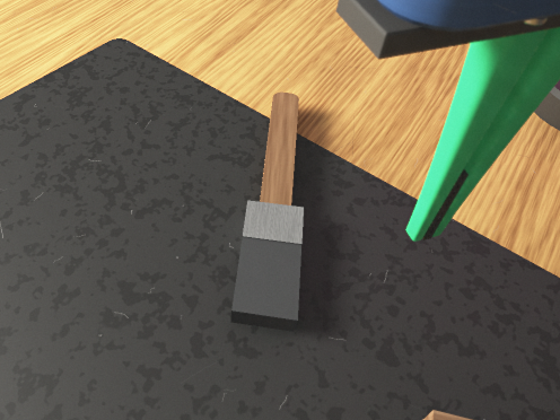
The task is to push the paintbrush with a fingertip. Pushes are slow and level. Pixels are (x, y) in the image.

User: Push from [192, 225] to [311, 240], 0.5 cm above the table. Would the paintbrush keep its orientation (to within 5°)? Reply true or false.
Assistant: false

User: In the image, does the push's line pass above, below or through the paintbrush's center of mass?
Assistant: Below it

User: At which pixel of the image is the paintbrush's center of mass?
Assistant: [275, 203]
